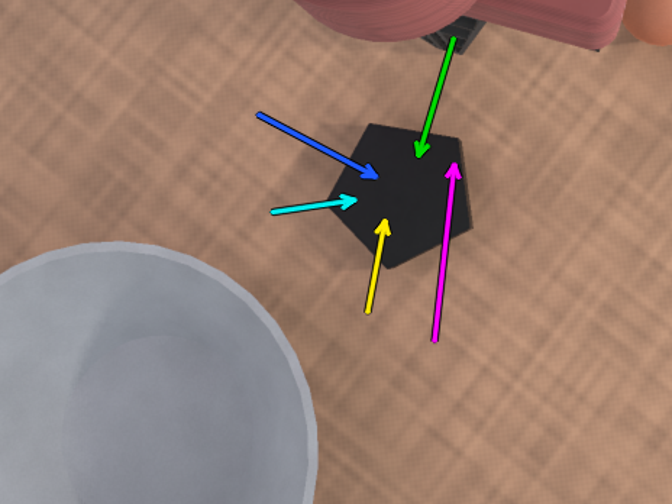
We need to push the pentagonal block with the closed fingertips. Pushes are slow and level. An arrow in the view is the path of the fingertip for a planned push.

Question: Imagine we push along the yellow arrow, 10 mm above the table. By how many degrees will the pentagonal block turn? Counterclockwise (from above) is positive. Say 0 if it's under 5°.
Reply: 0
